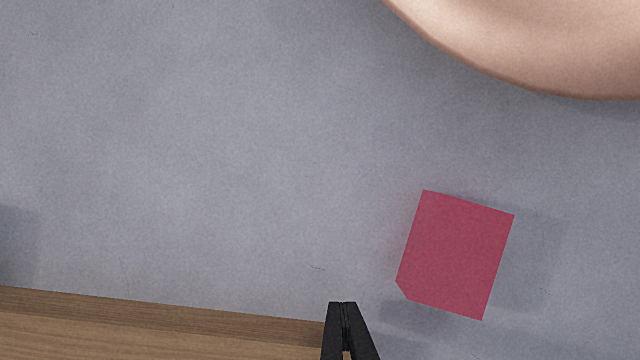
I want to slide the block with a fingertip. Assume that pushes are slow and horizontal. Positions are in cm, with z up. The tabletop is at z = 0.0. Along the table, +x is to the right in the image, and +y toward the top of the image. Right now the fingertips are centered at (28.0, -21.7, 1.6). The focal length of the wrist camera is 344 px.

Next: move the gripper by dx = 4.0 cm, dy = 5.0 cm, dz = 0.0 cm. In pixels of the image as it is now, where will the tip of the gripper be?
(439, 193)

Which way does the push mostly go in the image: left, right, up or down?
up

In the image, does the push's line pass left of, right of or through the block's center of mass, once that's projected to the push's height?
Left of it

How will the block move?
It slides, and turns clockwise by about 15° (seen from above).
